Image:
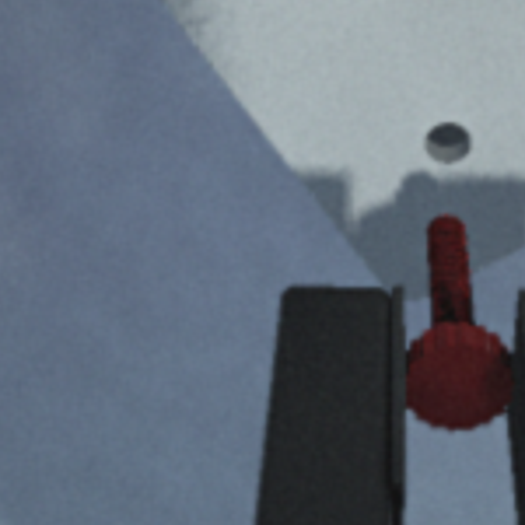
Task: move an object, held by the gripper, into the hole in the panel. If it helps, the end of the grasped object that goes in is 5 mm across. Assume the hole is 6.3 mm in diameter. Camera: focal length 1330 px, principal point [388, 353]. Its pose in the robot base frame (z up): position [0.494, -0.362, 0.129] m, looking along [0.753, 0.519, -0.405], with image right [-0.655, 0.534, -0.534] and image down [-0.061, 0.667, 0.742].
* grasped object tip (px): [445, 230]
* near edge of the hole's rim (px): [446, 122]
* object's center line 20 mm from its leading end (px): [453, 329]
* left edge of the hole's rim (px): [424, 144]
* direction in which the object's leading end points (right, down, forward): [-0.01, -0.62, 0.79]
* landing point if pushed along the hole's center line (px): [441, 142]
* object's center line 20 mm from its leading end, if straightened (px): [451, 329]

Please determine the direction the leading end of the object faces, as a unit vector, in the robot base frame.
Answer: [0.63, -0.01, -0.77]

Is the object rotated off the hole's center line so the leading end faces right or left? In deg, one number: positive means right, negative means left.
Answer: -1

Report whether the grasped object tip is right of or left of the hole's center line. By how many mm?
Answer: 0.9 mm left

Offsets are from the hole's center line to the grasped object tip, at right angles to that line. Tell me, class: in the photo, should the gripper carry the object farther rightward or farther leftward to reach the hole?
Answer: It should carry it farther rightward.

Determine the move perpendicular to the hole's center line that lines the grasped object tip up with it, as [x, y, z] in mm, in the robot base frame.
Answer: [-0.5, 0.6, -0.4]

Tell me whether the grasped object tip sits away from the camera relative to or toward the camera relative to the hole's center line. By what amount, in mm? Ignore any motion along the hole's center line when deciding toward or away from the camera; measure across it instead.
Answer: 0.2 mm toward
